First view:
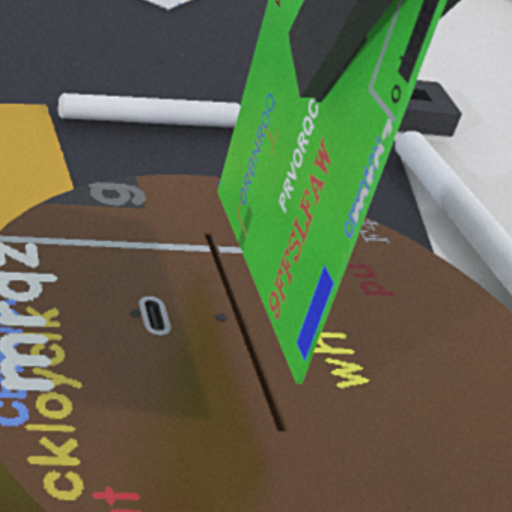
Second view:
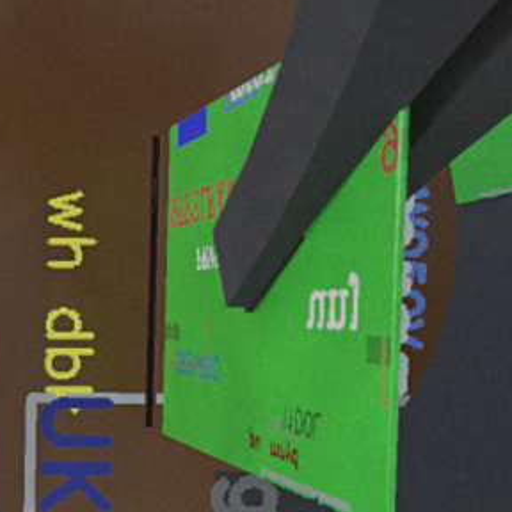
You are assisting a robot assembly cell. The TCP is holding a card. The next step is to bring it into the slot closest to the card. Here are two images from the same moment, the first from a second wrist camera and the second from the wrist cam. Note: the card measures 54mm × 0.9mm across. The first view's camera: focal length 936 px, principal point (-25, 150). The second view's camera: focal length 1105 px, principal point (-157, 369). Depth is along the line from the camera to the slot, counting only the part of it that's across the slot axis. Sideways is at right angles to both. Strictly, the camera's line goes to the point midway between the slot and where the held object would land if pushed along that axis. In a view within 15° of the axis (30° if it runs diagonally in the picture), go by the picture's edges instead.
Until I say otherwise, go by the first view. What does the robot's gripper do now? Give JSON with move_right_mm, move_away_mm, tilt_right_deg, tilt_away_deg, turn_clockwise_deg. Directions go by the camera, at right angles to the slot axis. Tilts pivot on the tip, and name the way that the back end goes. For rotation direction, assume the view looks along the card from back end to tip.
{"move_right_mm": 0.0, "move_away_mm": 0.1, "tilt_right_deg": 0, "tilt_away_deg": 0, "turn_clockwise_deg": 0}
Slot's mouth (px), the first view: (240, 319)
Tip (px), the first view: (254, 276)
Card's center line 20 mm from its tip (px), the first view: (280, 189)
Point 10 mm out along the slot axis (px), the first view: (252, 279)
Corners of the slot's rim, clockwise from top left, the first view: (206, 235), (212, 236), (284, 425), (276, 425)
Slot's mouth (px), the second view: (153, 283)
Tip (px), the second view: (168, 282)
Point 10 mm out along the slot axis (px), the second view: (167, 282)
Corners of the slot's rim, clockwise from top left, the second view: (153, 141), (160, 141), (153, 422), (146, 422)
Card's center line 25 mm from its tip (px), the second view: (212, 278)
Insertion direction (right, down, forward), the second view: [0.03, -0.07, 1.00]
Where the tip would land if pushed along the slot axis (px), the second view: (153, 282)
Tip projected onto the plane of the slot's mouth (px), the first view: (240, 319)
